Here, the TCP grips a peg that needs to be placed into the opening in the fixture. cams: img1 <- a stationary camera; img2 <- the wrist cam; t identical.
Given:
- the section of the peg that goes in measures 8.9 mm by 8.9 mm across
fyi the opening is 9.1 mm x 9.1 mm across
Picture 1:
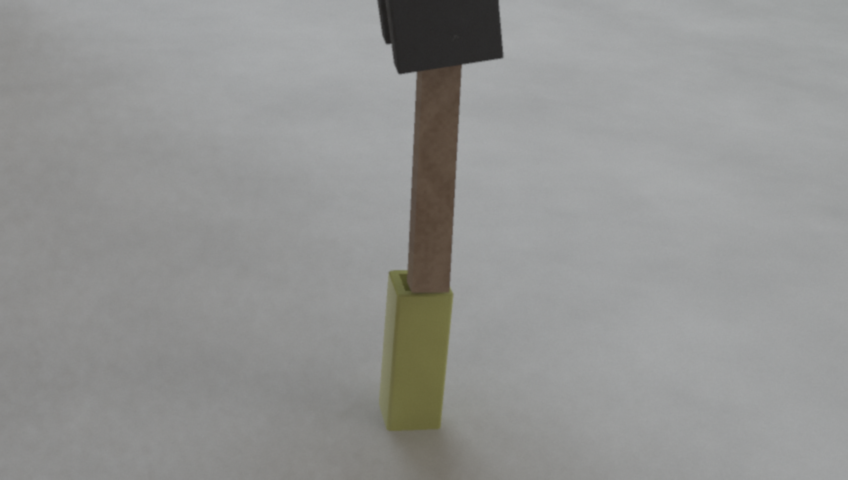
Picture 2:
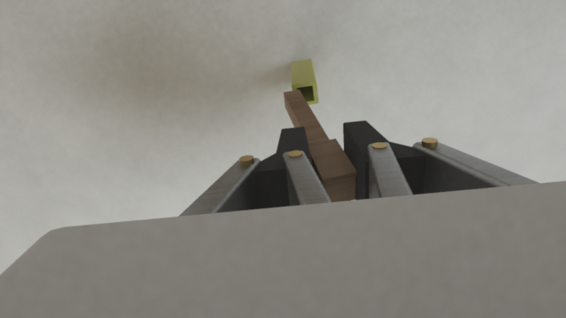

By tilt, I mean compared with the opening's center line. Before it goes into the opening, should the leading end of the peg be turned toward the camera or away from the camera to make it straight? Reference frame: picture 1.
away
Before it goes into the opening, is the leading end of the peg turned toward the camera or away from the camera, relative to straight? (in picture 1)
toward
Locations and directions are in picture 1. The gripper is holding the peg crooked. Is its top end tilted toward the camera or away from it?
away
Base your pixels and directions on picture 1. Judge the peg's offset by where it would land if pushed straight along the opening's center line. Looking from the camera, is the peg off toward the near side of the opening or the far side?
Near side
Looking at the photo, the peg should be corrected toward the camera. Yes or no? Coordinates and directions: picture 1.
No
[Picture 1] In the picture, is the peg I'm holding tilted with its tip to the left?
No
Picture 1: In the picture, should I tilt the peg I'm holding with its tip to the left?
Yes
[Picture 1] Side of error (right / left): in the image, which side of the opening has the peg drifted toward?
Right
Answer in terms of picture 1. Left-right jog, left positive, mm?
2 mm
